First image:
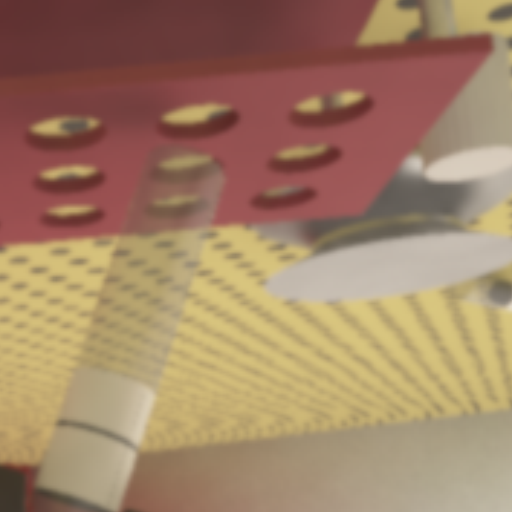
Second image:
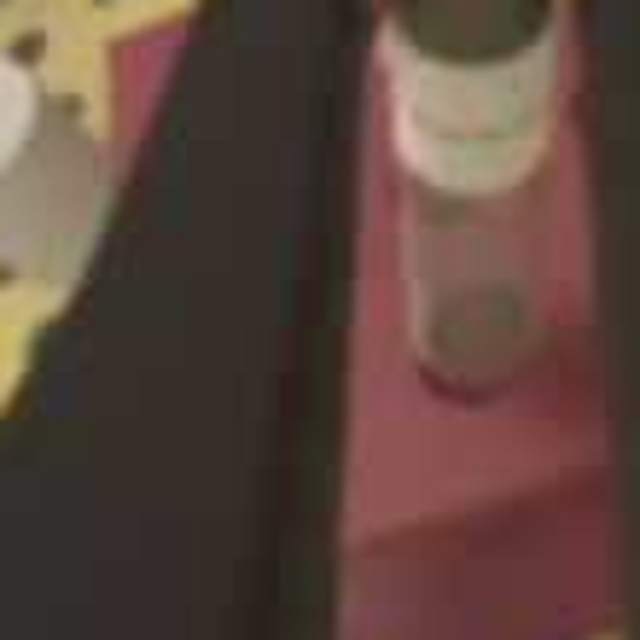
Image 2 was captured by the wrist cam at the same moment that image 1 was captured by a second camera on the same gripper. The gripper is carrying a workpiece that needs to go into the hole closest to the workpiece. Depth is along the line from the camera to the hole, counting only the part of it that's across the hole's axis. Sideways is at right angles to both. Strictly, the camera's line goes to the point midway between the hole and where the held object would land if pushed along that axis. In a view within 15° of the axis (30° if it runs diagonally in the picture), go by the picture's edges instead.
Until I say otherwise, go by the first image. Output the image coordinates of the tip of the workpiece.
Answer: [186, 163]
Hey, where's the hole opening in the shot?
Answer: [197, 123]
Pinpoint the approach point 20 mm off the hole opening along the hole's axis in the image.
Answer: [209, 241]
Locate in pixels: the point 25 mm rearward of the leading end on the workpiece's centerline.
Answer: [140, 305]
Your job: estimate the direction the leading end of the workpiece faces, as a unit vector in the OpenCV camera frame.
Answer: [0.31, -0.93, 0.20]
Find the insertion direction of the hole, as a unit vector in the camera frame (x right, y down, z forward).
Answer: [-0.08, -0.99, 0.12]
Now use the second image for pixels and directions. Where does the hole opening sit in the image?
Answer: [476, 343]
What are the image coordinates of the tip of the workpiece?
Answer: [475, 329]
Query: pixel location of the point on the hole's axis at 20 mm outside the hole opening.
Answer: [393, 253]
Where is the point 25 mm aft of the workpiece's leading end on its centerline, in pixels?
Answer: [473, 203]
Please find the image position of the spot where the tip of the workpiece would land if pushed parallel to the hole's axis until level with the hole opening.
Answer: [506, 363]
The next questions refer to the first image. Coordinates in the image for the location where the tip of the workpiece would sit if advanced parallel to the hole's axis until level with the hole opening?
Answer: [182, 116]
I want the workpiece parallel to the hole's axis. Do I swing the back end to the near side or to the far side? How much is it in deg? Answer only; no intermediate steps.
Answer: 9 degrees to the far side
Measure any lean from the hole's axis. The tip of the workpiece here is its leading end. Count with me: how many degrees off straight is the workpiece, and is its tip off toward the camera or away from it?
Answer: 9 degrees, away from the camera.
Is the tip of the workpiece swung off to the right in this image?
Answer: Yes.
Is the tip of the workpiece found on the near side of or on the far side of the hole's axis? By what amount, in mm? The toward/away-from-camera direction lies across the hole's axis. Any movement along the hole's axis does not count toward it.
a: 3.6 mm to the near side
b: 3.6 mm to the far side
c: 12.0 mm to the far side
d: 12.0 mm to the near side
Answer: a
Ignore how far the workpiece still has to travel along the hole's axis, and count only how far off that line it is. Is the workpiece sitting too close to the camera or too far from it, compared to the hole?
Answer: Too close
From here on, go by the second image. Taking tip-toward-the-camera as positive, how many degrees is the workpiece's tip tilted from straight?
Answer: -16 degrees
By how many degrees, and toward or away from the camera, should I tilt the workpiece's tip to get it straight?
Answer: 16 degrees, toward the camera.
